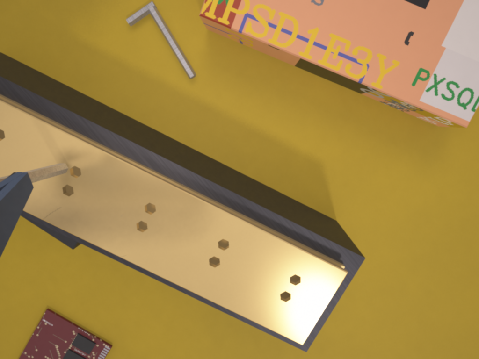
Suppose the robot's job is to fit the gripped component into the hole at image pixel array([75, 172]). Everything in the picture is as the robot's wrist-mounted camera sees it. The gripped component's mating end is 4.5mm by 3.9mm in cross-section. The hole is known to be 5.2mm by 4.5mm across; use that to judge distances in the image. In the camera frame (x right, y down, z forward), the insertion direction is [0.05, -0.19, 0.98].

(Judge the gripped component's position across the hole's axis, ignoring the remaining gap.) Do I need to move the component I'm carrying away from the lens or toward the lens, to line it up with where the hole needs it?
I need to move it toward the lens.
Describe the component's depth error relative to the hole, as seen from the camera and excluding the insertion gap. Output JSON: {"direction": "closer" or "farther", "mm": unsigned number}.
{"direction": "farther", "mm": 3.6}
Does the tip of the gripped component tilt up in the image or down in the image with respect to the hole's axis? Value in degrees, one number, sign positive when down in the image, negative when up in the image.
0
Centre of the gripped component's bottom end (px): (63, 167)
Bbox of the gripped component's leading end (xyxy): [58, 163, 68, 172]
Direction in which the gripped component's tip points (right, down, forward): [0.05, -0.19, 0.98]
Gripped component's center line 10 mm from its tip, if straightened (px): (48, 172)
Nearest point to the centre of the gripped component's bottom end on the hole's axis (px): (74, 172)
